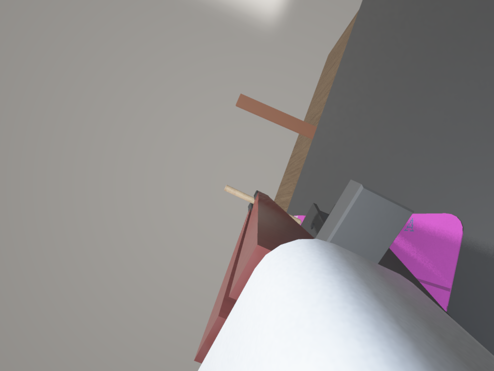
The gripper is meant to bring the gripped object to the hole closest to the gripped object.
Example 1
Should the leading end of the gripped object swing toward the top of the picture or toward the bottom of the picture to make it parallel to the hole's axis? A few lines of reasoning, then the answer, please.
Leading end at [301, 222]
50 mm back along its center line: [244, 196]
If it were straight, that would be at [243, 199]
The difference has a component of 3.1 px toward the top of the picture
At about 1.29 px/mm, that's 3.1 / 1.29 = 2.4 mm
Its tail end leans asin(2.4 / 50) = 3° that way, so its leading end points toward the bottom of the picture
Answer: up
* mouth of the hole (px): [312, 226]
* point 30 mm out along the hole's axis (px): [277, 211]
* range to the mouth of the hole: 18.9 cm

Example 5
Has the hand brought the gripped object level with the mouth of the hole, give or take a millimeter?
no
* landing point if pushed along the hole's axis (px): [310, 226]
